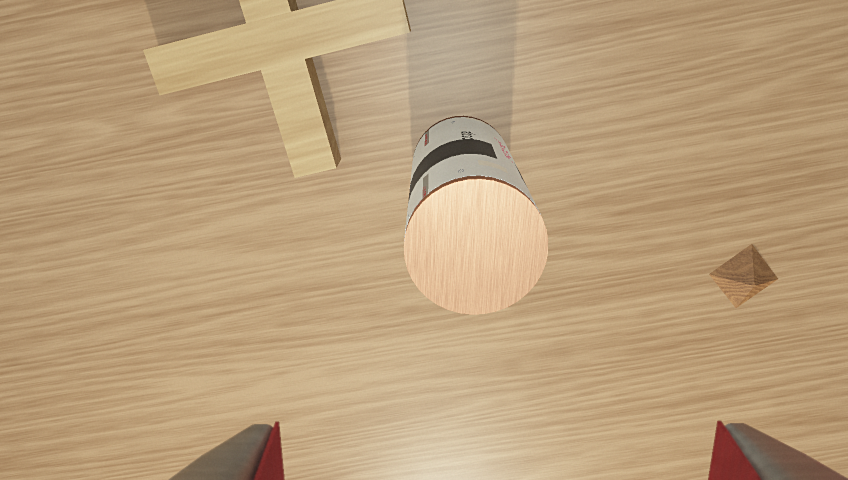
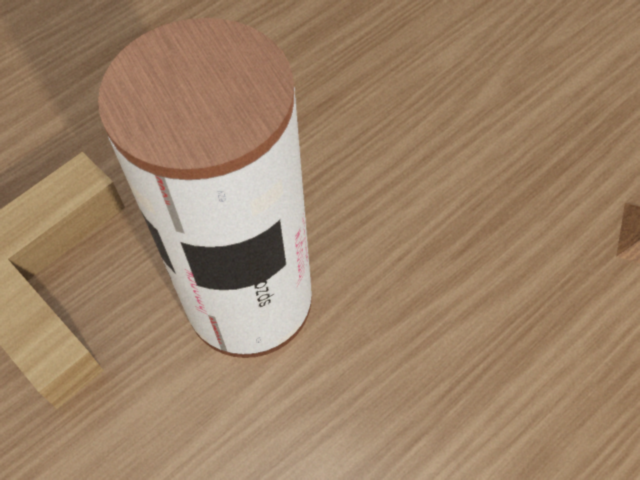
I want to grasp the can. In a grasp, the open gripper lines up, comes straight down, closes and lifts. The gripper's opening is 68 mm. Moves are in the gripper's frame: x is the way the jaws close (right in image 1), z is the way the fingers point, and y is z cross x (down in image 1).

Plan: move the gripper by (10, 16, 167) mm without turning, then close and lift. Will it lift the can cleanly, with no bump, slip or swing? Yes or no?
Yes

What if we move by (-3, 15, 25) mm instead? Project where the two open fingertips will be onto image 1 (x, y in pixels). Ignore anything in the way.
(300, 451) and (638, 450)

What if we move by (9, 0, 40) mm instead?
(362, 346) and (680, 345)

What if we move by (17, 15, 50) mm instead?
(401, 383) and (691, 382)

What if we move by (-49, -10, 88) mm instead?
(168, 231) and (413, 229)
